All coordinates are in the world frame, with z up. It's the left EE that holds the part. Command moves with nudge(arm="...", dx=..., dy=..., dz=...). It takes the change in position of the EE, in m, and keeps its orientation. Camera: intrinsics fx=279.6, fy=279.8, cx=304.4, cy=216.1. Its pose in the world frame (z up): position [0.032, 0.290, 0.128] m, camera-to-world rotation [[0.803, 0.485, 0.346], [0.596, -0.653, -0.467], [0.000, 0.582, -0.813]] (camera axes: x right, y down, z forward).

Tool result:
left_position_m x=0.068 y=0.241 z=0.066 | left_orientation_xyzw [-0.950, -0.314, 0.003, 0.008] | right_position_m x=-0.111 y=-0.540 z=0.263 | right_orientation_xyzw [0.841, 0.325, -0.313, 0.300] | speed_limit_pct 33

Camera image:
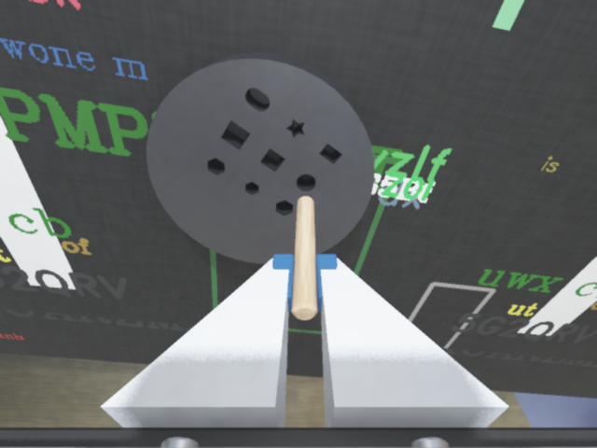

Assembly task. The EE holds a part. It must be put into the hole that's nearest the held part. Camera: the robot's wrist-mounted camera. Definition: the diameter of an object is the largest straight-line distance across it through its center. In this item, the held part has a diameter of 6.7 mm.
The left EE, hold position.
nudge(arm="left", dx=0.000, dy=0.000, dz=0.000)
